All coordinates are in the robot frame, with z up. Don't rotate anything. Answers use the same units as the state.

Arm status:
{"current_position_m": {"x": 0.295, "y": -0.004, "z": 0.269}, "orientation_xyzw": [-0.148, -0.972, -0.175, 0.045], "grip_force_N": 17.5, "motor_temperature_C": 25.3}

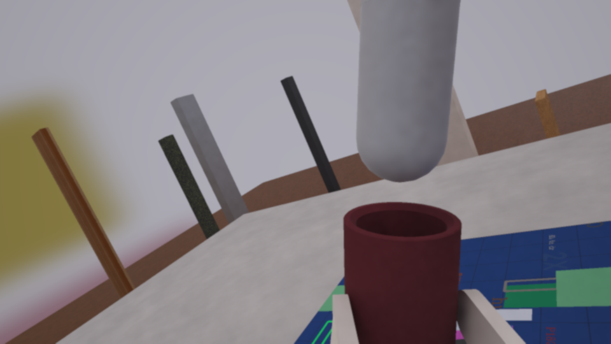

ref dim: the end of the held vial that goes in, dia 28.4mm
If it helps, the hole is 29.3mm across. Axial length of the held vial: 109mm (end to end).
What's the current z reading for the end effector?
0.269 m
